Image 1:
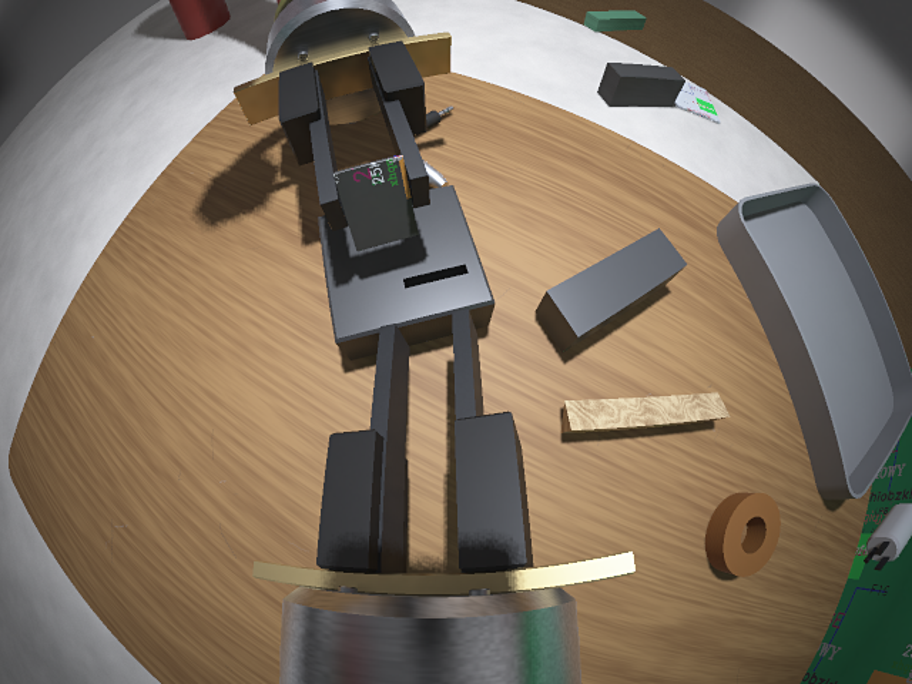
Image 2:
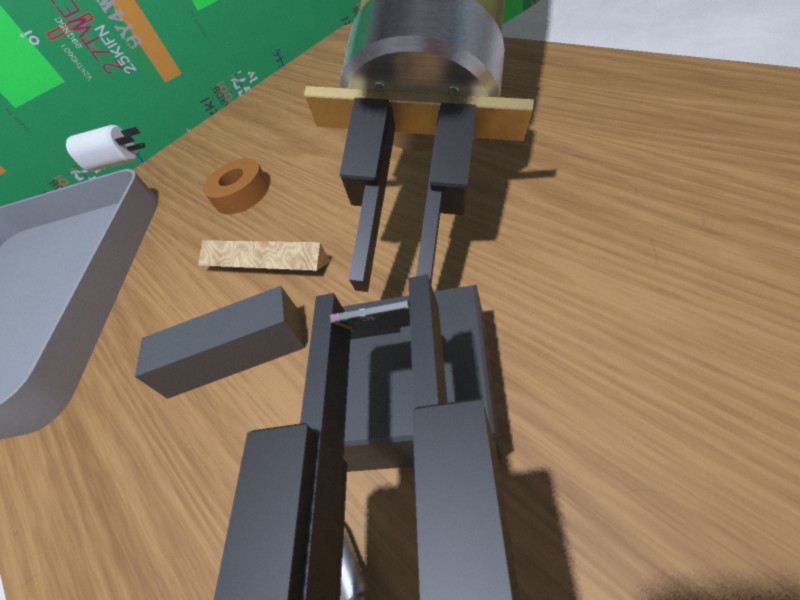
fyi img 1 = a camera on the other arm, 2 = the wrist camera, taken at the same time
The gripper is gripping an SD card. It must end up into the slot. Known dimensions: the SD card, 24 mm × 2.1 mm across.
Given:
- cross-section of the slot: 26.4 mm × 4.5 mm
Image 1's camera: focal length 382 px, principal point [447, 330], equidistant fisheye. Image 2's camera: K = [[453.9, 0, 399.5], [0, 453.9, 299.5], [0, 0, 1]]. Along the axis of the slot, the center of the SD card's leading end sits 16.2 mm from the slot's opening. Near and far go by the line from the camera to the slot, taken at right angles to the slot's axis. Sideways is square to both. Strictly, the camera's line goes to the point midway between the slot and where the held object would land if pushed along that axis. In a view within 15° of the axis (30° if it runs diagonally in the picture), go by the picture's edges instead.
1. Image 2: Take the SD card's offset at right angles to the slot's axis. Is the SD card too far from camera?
No
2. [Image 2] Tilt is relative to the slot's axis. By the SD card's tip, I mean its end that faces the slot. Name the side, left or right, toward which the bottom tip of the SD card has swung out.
right
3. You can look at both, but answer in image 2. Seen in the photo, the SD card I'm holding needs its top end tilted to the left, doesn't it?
No
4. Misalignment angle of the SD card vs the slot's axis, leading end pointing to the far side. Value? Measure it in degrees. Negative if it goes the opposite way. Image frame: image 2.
+25
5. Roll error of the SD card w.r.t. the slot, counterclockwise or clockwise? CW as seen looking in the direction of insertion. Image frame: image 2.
counterclockwise
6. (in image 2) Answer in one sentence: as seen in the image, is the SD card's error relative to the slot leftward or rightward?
Its error is rightward.
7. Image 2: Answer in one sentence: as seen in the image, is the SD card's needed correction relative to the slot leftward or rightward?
Its needed correction is leftward.
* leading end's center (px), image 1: [387, 242]
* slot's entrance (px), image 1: [435, 276]
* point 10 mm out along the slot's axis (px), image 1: [434, 263]
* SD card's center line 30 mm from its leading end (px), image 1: [369, 168]
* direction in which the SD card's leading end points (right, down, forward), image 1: [0.13, 0.71, 0.70]
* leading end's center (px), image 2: [394, 325]
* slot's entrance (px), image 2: [369, 332]
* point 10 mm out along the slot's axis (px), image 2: [361, 318]
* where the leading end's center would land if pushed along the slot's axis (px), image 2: [406, 349]
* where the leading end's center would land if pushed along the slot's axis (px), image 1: [392, 263]
